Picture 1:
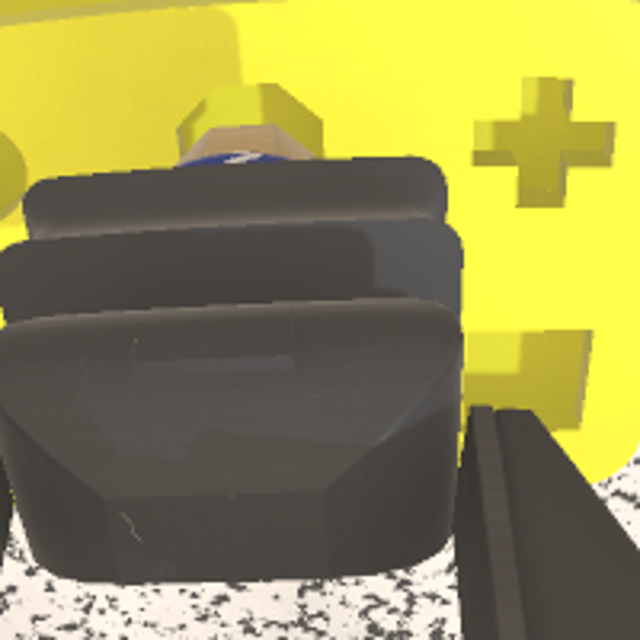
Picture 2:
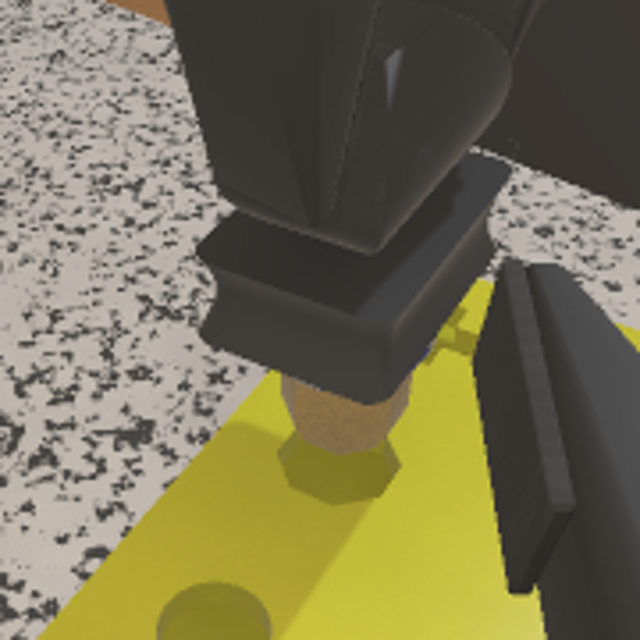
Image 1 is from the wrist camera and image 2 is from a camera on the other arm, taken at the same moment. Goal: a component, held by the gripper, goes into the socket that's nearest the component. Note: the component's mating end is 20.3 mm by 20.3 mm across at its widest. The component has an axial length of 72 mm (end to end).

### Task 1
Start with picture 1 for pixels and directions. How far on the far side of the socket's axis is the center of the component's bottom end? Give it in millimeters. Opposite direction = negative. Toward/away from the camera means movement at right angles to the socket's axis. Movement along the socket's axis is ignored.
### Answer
-0.2
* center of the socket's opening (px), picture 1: [251, 150]
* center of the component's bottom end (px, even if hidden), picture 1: [250, 177]
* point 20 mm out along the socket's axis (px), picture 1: [244, 213]
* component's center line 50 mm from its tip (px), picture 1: [231, 391]
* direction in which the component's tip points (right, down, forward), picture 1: [0.03, -0.70, 0.71]
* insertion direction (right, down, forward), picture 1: [0.04, -0.70, 0.71]
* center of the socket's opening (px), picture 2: [338, 459]
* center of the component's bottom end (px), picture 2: [341, 421]
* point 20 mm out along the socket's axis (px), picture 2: [346, 378]
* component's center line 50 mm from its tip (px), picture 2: [364, 171]
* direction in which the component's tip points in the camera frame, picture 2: [0.02, 0.74, 0.67]
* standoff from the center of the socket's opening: 9.4 mm
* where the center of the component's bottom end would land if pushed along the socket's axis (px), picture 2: [338, 457]
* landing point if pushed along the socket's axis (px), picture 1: [253, 149]
